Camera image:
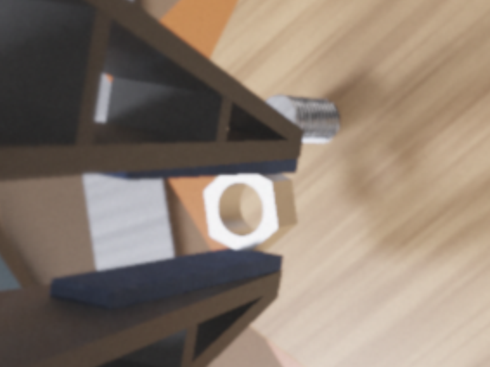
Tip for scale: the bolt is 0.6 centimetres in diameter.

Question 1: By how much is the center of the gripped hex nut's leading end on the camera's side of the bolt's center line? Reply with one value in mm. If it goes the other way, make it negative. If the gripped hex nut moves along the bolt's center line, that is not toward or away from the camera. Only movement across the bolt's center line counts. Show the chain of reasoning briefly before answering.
Leading end at (263, 205), bolt at (277, 117)
Gap along the axis ≈ 2.2 mm
Pushed straight on, it lands at (273, 205)
Its miss has a component of 3.2 px further from the camera
Scale that way ≈ 6.73 px/mm
Offset = 3.2 / 6.73 = 0.5 mm
Answer: -0.5
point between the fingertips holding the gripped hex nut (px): (267, 209)
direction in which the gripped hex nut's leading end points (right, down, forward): [0.38, -0.06, 0.92]
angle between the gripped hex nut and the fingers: 10°
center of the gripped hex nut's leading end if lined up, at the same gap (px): (267, 116)
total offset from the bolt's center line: 11.1 mm
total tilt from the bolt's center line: 4°
